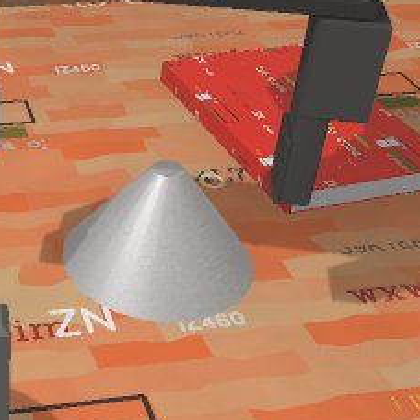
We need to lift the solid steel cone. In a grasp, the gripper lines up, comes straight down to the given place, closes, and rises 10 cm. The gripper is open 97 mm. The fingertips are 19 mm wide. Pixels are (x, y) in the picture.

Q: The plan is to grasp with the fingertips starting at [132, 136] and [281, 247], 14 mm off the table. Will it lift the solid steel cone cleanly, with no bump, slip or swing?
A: No
